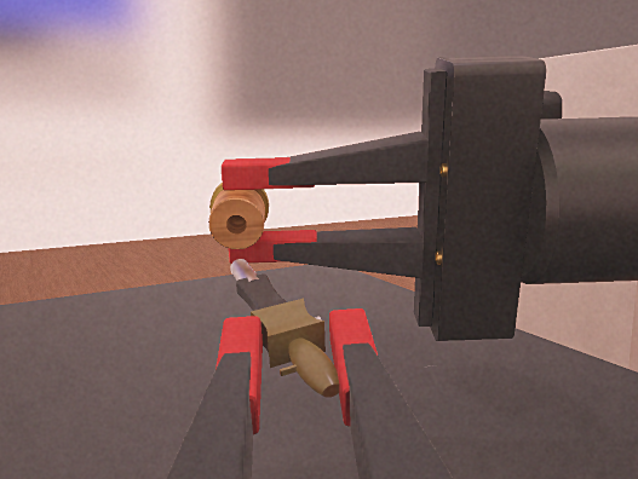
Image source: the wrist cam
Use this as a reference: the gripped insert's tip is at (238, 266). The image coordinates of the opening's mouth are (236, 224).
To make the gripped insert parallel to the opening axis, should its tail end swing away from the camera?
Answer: yes
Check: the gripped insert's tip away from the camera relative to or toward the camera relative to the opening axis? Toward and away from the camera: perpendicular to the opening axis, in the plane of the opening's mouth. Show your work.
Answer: Tip at (238, 266), opening at (236, 224)
Gap along the axis ≈ 12.8 mm
Pushed straight in, it lands at (241, 251)
Its miss has a component of 26.2 px away from the camera
Scale that way ≈ 2.55 px/mm
Offset = 26.2 / 2.55 = 10.3 mm
=> away
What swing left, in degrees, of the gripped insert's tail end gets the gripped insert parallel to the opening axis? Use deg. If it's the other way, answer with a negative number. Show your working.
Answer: Tip at (238, 266)
50 mm back along its center line: (293, 338)
If it were straight, that would be at (226, 349)
The difference has a component of 64.1 px right
At about 3.8 px/mm, that's 64.1 / 3.8 = 16.9 mm
Its tail end leans asin(16.9 / 50) = 20° that way, so its tip points left
=> 20
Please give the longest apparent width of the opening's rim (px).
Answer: 20 px
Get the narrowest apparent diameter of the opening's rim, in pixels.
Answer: 19 px
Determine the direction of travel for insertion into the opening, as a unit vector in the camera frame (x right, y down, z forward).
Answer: [-0.08, -0.36, 0.93]
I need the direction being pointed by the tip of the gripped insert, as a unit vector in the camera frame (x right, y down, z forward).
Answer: [-0.42, -0.32, 0.85]
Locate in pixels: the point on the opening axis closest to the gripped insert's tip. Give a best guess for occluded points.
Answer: (233, 238)
